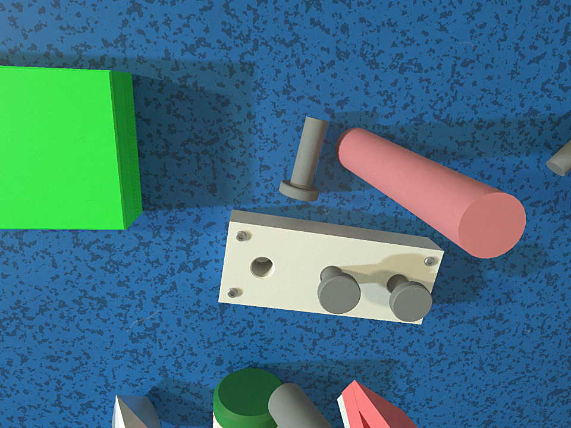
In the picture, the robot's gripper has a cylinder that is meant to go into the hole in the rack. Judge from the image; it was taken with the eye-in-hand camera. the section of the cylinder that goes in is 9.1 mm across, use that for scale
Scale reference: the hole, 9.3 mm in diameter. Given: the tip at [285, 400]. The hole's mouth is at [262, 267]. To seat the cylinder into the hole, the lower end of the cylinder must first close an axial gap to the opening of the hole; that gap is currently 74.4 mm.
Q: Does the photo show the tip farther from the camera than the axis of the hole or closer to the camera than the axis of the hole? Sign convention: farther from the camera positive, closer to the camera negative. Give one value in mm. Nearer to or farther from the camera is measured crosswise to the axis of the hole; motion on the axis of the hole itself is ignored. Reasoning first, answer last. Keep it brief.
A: Tip at [285, 400], hole at [262, 267]
Gap along the axis ≈ 74.4 mm
Pushed straight in, it lands at [271, 266]
Its miss has a component of 0.8 px closer to the camera
Scale that way ≈ 2.15 px/mm
Offset = 0.8 / 2.15 = 0.4 mm
Answer: -0.4

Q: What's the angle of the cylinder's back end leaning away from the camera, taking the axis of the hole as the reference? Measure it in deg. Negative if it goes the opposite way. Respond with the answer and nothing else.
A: -7

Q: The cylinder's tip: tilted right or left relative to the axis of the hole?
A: Left
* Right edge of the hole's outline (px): [273, 266]
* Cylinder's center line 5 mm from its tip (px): [294, 413]
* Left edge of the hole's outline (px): [251, 268]
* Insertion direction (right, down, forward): [-0.08, -0.30, 0.95]
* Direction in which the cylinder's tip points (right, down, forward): [-0.42, -0.14, 0.90]
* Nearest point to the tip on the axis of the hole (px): [269, 403]
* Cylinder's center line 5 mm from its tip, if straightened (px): [287, 417]
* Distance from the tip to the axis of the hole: 4.0 mm
